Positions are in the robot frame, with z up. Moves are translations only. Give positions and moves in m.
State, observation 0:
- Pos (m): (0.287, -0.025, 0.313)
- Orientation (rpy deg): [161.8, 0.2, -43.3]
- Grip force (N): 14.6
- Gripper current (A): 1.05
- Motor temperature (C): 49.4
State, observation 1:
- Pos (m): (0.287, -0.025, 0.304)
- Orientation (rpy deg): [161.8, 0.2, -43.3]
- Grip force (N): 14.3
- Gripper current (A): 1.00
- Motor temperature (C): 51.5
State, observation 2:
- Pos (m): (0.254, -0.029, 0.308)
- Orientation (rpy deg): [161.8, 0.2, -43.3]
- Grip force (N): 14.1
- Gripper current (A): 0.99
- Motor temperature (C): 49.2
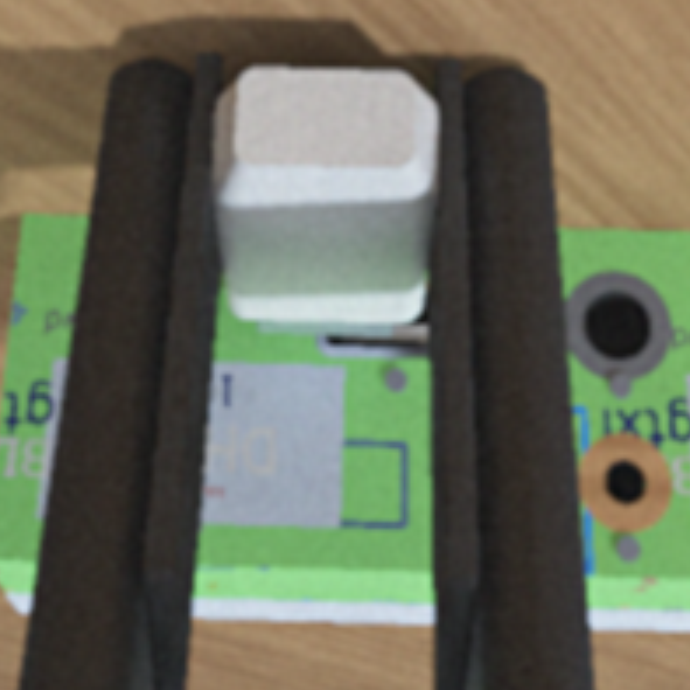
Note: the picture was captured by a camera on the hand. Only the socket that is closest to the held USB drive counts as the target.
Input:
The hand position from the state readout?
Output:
(0.254, -0.029, 0.308)
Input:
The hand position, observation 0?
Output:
(0.287, -0.025, 0.313)
